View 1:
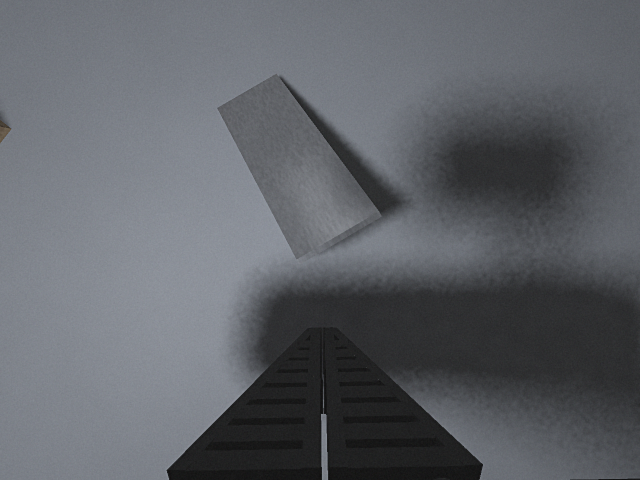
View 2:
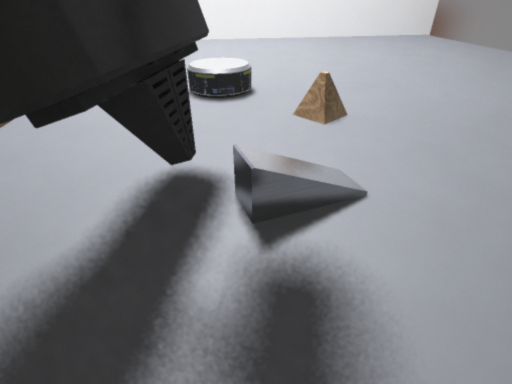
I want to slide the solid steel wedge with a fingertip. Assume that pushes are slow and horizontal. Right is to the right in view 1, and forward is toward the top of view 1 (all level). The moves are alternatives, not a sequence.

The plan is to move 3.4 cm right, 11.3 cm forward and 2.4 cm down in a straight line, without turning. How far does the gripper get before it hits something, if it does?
About 3.1 cm

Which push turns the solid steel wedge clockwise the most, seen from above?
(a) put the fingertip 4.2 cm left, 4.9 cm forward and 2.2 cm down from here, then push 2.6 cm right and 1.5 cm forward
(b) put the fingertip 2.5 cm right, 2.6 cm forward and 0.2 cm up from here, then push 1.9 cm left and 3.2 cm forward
(a)

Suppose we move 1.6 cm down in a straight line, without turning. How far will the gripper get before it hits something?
All the way

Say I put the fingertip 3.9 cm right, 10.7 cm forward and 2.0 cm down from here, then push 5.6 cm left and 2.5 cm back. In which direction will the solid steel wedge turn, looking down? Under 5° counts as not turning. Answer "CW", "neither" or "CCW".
CCW

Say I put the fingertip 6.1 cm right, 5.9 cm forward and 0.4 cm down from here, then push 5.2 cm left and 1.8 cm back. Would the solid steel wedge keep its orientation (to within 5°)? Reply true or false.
false

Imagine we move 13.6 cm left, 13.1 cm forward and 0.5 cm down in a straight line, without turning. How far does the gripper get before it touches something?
All the way

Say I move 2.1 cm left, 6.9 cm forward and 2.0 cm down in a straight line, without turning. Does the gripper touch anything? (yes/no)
yes

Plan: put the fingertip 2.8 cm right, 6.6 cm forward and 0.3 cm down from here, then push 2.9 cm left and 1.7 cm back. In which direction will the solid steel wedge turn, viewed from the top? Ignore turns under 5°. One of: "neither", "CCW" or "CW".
CW

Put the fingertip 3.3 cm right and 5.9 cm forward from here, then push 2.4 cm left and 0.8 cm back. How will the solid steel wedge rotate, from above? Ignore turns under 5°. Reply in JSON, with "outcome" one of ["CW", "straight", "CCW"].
{"outcome": "CW"}

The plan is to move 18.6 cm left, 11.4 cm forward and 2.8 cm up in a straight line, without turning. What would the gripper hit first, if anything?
Nothing

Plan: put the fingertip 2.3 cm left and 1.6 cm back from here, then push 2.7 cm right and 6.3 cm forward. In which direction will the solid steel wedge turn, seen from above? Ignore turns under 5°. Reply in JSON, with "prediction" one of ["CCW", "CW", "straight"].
{"prediction": "CCW"}

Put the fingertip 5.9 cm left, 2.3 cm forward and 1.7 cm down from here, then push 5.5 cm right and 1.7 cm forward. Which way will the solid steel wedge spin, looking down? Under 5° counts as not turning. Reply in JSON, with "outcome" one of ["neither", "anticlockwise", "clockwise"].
{"outcome": "anticlockwise"}
